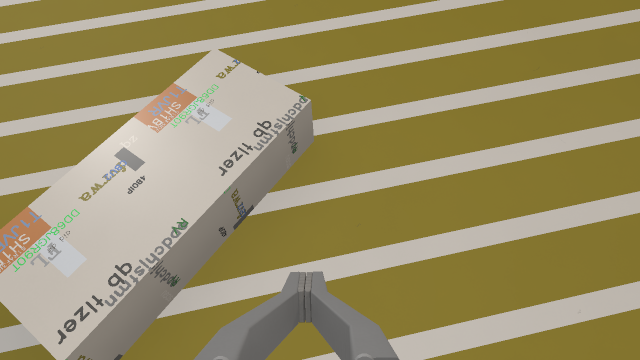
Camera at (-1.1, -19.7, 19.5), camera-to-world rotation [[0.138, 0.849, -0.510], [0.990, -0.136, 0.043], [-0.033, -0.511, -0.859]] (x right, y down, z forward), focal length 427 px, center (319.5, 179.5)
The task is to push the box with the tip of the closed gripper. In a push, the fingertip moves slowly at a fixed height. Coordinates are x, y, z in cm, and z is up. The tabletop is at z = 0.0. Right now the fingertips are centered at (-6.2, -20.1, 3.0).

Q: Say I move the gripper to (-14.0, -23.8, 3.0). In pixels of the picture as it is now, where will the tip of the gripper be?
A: (210, 138)

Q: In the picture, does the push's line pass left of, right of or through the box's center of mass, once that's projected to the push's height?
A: Right of it

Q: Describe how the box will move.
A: It slides, and turns counterclockwise by about 25° (seen from above).

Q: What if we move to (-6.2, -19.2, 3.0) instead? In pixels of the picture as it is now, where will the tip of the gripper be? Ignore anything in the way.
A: (329, 283)

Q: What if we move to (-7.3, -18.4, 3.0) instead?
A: (344, 254)

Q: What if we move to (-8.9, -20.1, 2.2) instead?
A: (300, 230)

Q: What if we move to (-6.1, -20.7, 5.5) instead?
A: (284, 269)

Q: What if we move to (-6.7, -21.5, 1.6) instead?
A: (273, 288)
